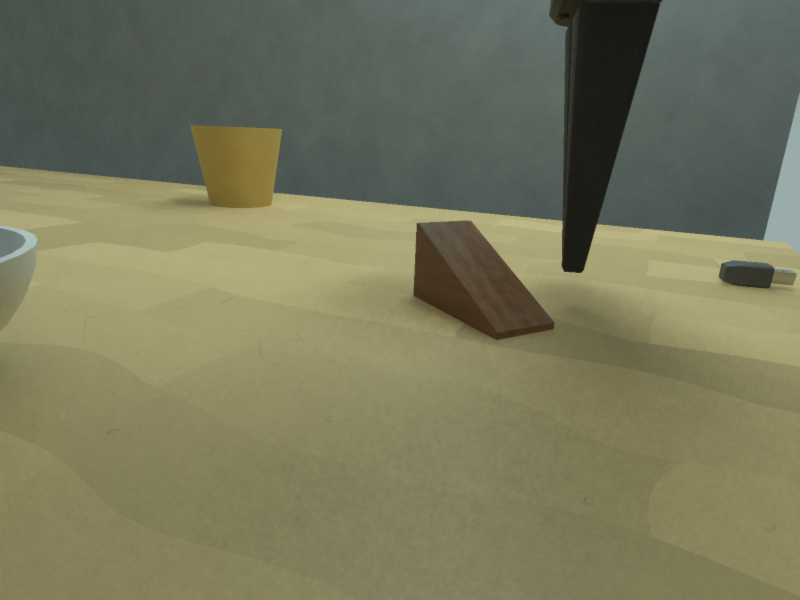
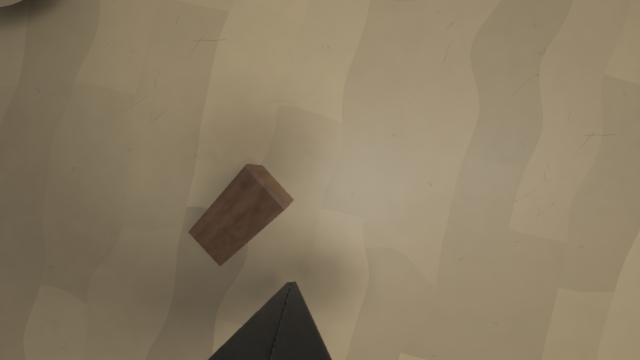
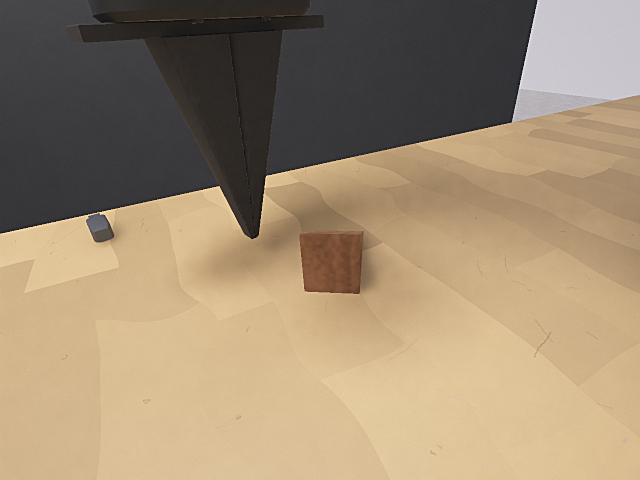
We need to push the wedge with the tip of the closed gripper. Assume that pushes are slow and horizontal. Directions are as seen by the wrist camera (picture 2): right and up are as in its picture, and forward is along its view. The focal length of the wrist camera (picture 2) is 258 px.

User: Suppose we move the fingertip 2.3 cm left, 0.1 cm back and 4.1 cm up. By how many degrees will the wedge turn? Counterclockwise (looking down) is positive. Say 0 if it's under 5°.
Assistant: 0

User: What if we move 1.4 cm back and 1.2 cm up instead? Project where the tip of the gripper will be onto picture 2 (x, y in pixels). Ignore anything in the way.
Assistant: (289, 277)

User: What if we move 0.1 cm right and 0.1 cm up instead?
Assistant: (293, 286)
